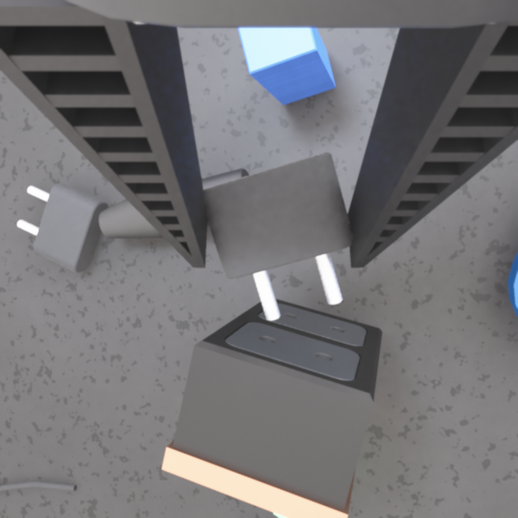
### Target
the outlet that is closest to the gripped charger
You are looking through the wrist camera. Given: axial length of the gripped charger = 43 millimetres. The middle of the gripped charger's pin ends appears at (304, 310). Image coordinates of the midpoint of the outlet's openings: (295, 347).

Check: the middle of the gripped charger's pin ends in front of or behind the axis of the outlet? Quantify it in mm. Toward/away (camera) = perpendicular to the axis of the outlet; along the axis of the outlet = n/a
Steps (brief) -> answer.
Tip at (304, 310), outlet at (295, 347)
Gap along the axis ≈ 14.5 mm
Pushed straight in, it lands at (293, 356)
Its miss has a component of 8.9 px toward the viewer
Scale that way ≈ 0.99 px/mm
Offset = 8.9 / 0.99 = 9.0 mm
Final answer: In front, 9.0 mm
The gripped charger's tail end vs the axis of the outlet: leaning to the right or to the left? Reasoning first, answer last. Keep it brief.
Tip at (304, 310)
30 mm back along its center line: (276, 214)
If it were straight, that would be at (328, 212)
The difference has a component of 50.0 px to the left
At about 3.47 px/mm, that's 50.0 / 3.47 = 14.4 mm
Its tail end leans asin(14.4 / 30) = 29° that way, so its tip points to the right
Final answer: Left
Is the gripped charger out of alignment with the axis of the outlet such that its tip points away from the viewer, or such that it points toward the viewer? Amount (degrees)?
Away, 7°
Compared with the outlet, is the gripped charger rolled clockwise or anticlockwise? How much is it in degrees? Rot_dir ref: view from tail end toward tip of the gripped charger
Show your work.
Across its tip, its midline runs from (267, 320) to (342, 301)
Matched to the outlet, that would run from (268, 318) to (342, 303)
So it's rolled about 11° anticlockwise
Final answer: Anticlockwise, 11°
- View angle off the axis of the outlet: 73°
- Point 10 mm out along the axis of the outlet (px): (302, 318)
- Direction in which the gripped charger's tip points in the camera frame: [0.29, 0.94, 0.18]
